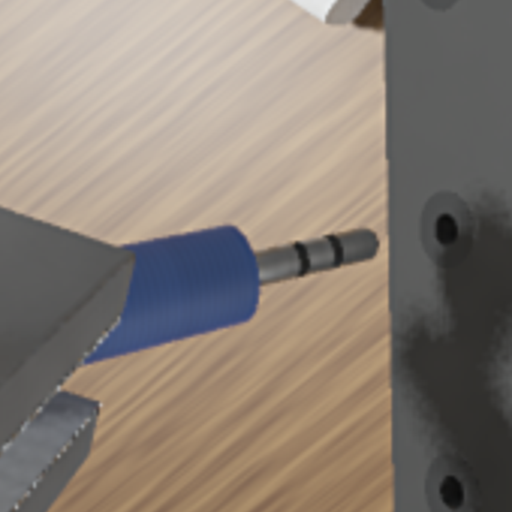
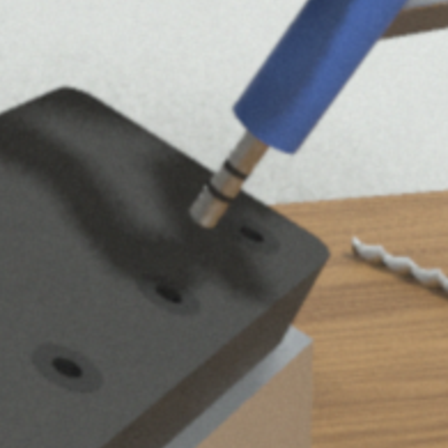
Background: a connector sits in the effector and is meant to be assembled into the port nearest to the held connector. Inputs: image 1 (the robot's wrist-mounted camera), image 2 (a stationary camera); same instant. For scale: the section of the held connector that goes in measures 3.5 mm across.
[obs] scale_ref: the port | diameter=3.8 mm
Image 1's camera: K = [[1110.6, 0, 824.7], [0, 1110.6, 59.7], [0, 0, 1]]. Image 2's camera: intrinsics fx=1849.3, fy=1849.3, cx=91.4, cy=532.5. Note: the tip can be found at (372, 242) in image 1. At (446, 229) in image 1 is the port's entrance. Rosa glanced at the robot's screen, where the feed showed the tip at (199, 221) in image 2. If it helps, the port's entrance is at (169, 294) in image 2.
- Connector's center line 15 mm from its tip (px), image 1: (223, 276)
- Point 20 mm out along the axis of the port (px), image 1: (282, 252)
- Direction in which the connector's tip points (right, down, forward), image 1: [0.59, -0.08, 0.80]
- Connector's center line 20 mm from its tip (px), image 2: (294, 88)
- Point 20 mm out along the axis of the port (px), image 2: (238, 158)
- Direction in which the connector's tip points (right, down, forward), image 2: [-0.53, 0.70, 0.49]
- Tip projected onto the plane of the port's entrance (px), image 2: (163, 290)
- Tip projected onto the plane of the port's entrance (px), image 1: (451, 231)

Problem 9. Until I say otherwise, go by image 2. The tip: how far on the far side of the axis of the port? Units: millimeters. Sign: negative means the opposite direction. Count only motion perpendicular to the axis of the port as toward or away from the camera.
0.3

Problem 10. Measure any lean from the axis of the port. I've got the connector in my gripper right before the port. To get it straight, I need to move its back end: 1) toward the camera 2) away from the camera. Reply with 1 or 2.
1

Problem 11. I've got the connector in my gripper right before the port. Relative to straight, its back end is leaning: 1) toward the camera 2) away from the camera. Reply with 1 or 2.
2

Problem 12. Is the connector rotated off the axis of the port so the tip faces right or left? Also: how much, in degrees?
8° left

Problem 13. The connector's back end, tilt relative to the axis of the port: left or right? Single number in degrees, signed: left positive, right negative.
-8

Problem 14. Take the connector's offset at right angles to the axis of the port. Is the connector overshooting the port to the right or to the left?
left

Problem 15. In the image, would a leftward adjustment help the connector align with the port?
No
